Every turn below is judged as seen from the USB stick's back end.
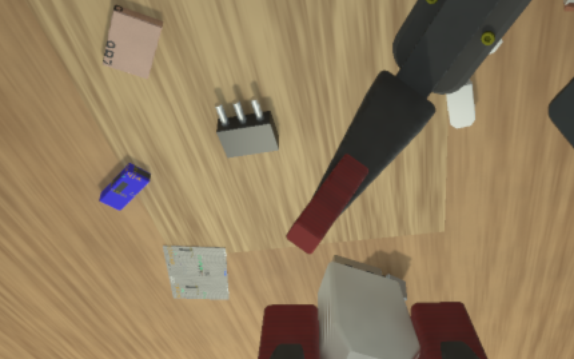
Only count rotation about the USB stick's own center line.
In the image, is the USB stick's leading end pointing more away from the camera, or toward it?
Away

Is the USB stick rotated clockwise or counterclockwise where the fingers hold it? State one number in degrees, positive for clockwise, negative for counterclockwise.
19

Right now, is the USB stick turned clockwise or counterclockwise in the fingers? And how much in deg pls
Clockwise, 19 deg
